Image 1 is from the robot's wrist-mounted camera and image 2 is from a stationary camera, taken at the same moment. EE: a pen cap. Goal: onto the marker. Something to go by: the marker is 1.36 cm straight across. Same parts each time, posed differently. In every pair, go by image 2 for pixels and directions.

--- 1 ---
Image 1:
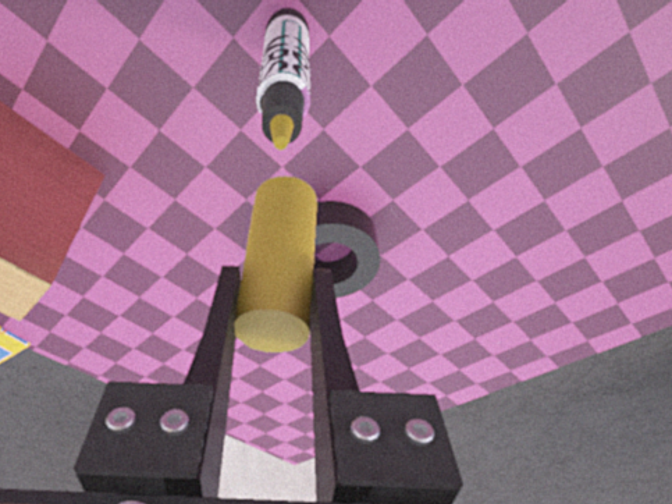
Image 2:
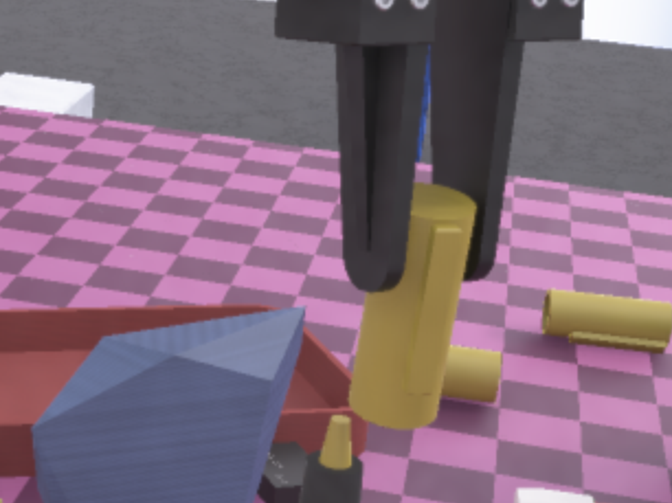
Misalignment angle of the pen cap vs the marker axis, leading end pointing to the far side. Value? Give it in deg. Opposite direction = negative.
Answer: 6
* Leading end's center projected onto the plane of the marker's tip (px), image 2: (387, 443)
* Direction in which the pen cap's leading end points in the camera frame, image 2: [-0.08, 0.90, 0.42]
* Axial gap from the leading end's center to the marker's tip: 0.008 m

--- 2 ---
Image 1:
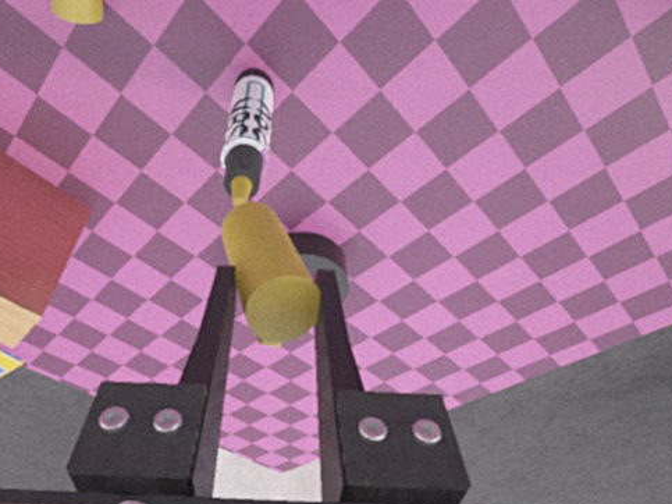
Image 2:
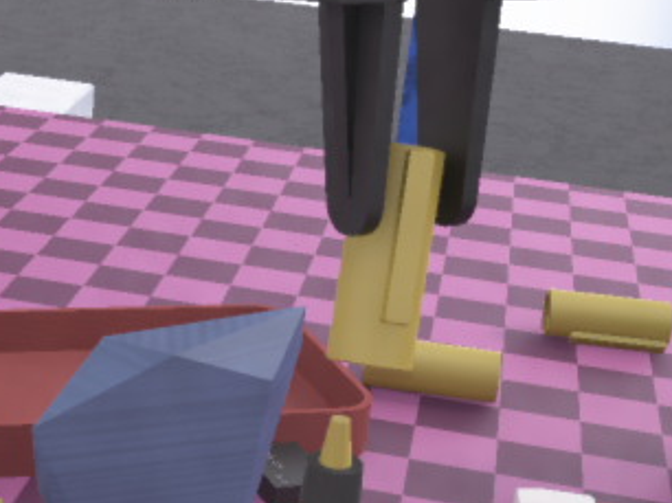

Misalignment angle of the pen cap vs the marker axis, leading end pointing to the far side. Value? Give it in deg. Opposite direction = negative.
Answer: -20
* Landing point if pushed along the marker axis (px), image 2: (361, 418)
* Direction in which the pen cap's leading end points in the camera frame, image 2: [-0.15, 0.99, -0.01]
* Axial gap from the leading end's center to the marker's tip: 0.012 m

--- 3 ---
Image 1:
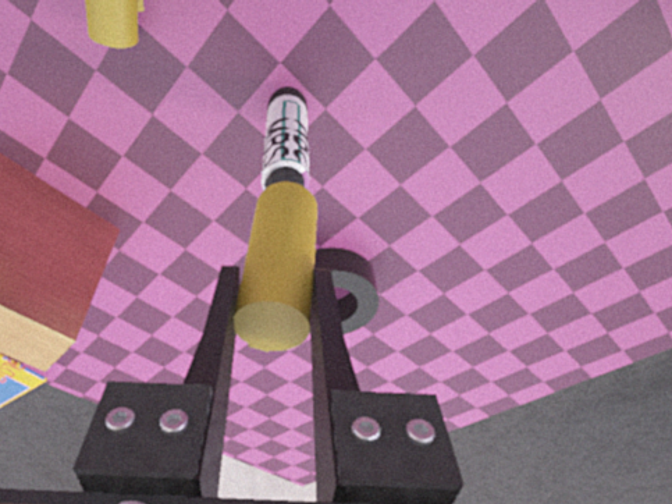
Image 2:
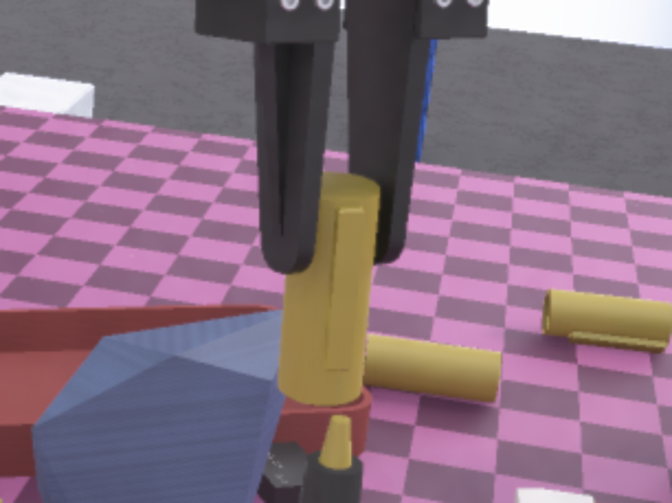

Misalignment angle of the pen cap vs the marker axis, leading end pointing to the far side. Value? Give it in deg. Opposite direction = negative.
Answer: 3
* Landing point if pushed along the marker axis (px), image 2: (317, 401)
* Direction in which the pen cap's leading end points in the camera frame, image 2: [-0.03, 0.93, 0.37]
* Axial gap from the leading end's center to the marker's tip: 0.003 m

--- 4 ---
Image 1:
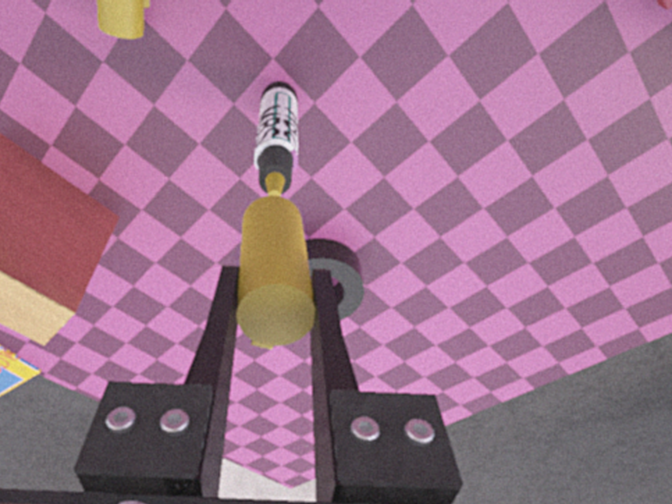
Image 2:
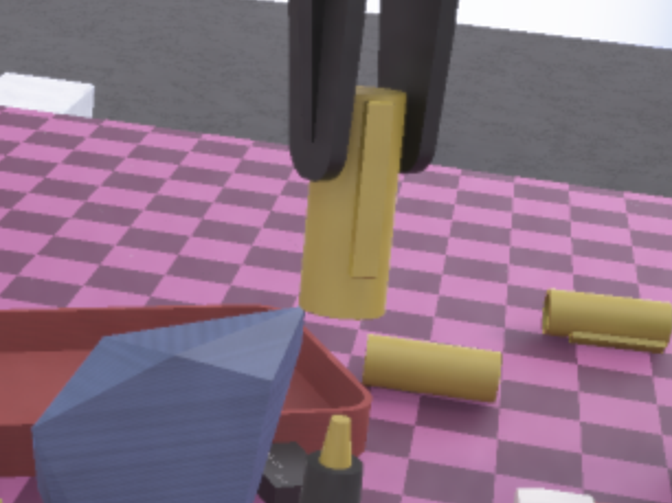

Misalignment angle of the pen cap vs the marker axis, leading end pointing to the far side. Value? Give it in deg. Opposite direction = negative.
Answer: -7
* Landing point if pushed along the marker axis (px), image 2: (328, 411)
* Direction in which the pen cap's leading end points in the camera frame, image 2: [-0.06, 0.98, 0.20]
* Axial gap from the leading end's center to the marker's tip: 0.023 m

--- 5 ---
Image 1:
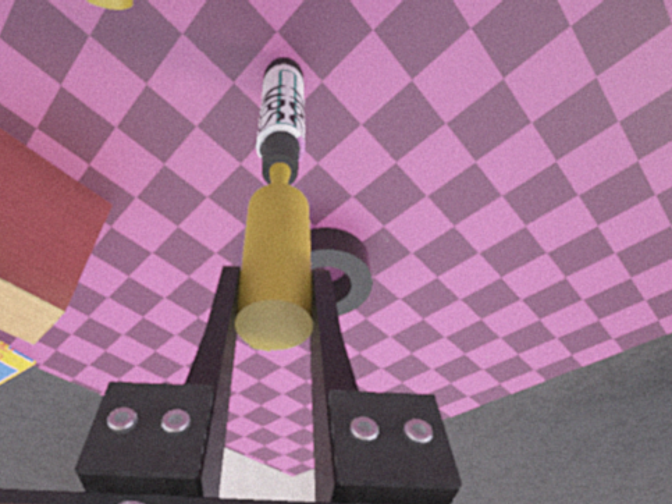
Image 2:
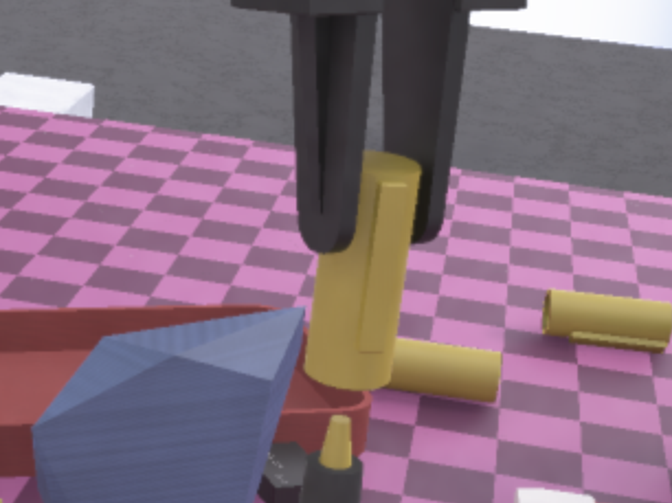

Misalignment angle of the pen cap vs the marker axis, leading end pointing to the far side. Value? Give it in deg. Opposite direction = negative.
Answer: 0
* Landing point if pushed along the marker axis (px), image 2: (340, 419)
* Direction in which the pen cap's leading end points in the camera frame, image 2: [-0.08, 0.94, 0.32]
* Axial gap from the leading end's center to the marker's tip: 0.011 m
